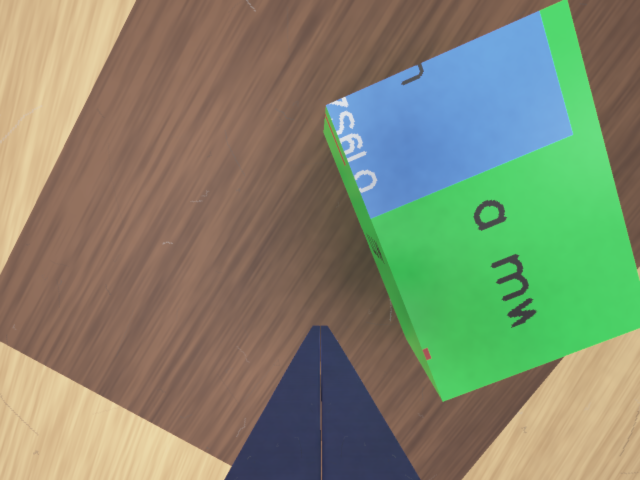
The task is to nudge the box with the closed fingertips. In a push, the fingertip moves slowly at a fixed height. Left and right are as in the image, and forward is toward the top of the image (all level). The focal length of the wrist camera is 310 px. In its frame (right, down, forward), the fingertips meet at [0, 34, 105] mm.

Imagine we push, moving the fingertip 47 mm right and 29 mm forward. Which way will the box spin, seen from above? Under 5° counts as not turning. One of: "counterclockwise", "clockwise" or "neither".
counterclockwise

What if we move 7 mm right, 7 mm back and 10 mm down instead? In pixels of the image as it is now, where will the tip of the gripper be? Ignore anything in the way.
[338, 342]

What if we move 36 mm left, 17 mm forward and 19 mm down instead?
[227, 275]

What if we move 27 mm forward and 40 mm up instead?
[321, 308]
